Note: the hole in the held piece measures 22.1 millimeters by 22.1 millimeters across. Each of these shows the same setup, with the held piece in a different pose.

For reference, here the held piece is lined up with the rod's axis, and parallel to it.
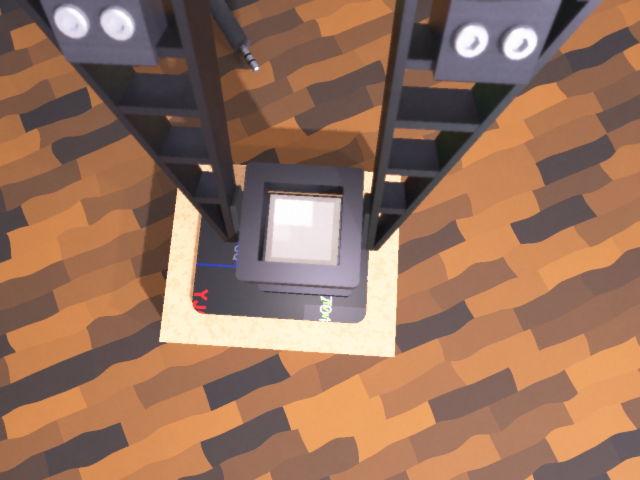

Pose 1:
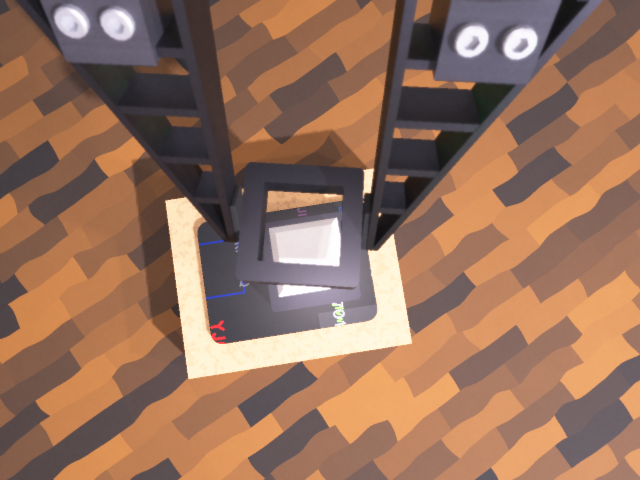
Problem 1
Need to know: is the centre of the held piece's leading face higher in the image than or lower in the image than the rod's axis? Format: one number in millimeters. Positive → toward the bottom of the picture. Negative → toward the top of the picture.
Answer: -7.7

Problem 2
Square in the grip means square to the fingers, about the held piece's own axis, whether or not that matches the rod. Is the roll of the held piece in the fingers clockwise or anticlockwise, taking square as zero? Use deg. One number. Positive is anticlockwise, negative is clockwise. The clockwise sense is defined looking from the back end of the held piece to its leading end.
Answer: 0

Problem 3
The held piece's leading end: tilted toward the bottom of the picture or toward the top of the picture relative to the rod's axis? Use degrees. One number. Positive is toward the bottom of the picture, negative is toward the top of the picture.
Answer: 5

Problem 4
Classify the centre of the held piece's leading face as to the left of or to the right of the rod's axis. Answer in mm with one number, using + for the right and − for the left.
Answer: -1.3

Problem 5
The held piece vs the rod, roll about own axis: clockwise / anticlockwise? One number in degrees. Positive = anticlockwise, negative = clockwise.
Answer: -12

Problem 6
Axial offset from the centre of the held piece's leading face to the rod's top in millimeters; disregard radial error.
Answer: Unclear from nearly end-on: probably 3 to 19 mm. A look from the side would help.

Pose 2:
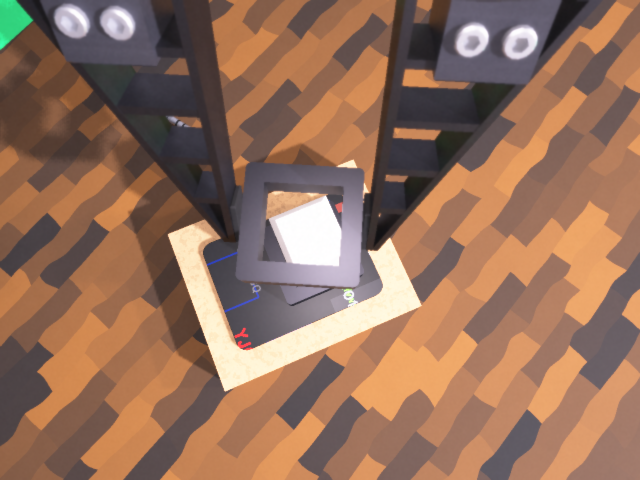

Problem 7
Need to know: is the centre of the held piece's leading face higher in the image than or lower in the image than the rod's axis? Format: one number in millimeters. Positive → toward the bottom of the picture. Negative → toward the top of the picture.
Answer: 3.6

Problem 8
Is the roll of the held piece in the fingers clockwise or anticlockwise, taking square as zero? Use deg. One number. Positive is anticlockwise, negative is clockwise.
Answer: 0

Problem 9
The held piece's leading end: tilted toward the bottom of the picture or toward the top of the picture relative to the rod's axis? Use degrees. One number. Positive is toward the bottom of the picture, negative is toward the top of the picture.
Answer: -2

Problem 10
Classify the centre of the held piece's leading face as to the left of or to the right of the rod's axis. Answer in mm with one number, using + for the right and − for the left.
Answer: -1.2

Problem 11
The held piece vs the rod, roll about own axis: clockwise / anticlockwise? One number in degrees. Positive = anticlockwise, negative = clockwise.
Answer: -27

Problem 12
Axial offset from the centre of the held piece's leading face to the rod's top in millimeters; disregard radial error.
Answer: Unclear from nearly end-on: probably 18 to 35 mm. A look from the side would help.

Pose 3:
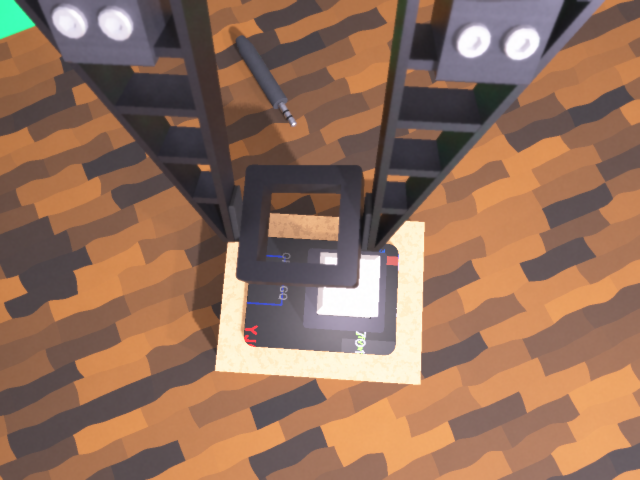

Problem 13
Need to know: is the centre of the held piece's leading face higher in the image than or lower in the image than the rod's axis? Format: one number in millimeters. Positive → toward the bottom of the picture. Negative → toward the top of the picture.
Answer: -13.3

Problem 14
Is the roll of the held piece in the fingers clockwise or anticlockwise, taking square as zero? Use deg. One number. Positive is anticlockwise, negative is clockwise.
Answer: 0

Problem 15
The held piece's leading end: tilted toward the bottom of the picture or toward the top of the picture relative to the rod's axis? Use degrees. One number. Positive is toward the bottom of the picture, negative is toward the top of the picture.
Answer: 1

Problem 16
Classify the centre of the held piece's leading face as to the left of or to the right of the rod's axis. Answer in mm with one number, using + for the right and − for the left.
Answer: -13.9

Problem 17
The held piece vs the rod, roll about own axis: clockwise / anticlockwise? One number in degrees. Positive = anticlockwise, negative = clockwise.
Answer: 0

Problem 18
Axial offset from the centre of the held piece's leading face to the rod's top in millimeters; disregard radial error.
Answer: Unclear from nearly end-on: probably 27 to 44 mm. A look from the side would help.

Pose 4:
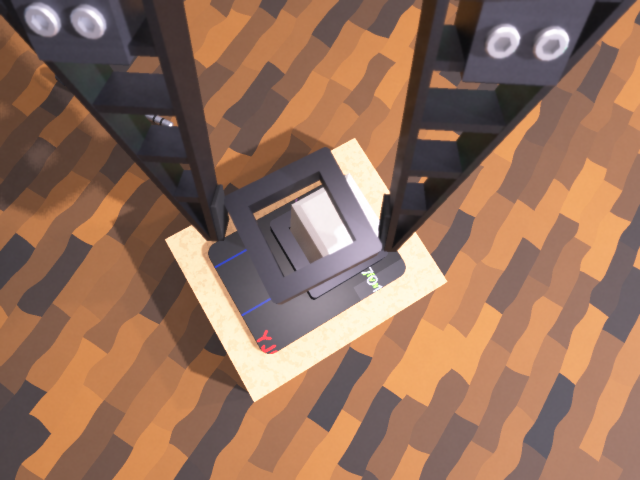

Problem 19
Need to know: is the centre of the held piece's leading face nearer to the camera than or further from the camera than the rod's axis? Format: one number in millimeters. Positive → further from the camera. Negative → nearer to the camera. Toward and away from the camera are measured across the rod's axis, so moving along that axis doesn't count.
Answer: -8.9

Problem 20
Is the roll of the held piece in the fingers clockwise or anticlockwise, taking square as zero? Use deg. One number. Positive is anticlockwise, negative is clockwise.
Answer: 31

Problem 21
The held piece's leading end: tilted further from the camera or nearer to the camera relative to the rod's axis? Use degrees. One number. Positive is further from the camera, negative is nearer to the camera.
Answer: 4

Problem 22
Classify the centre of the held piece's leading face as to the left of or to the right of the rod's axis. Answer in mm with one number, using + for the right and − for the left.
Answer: -8.9

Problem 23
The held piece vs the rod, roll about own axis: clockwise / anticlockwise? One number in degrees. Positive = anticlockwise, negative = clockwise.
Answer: -4
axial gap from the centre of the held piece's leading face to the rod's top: 5.3 mm
